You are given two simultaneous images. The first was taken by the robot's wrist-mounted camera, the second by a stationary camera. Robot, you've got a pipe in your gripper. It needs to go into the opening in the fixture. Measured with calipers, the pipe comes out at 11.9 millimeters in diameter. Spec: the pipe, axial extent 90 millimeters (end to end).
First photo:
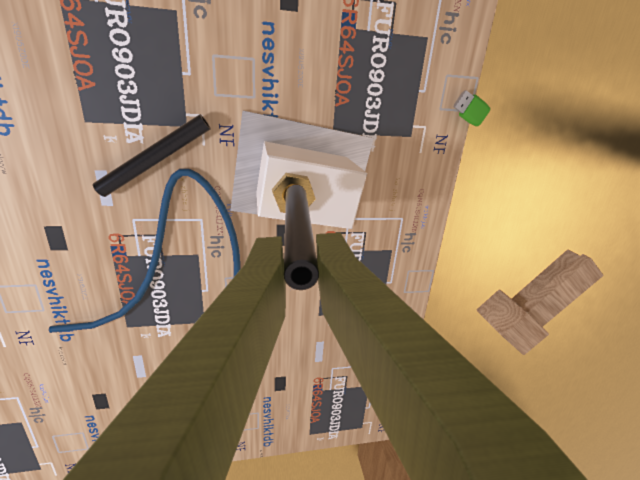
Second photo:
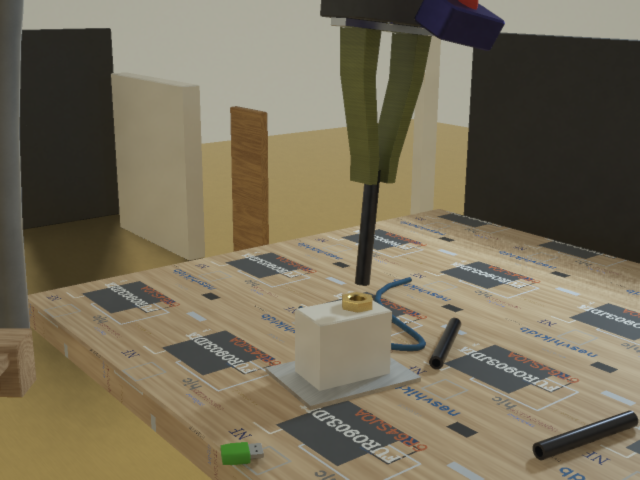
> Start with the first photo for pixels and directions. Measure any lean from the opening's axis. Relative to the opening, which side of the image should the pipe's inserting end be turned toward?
Left

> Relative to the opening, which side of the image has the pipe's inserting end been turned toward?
Right

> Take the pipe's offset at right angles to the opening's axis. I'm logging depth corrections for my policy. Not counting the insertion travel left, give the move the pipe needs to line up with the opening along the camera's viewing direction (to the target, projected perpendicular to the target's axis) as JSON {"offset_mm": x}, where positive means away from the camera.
{"offset_mm": 4.5}

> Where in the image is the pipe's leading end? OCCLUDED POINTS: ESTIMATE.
(296, 195)

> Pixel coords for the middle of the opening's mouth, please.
(294, 196)

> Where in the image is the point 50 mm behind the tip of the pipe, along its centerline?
(298, 229)

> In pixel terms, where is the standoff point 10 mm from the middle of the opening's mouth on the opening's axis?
(296, 201)

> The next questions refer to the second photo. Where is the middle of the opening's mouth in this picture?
(357, 297)

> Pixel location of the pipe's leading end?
(362, 283)

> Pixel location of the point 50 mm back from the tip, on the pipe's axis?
(368, 220)

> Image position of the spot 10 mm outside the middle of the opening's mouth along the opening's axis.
(357, 285)

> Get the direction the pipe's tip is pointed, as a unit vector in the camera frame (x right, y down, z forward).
[-0.08, 0.97, 0.22]

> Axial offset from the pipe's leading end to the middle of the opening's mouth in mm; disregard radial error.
12.8 mm

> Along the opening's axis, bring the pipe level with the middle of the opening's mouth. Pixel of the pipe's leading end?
(361, 299)

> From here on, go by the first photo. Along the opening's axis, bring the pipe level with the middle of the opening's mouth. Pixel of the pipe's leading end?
(293, 188)
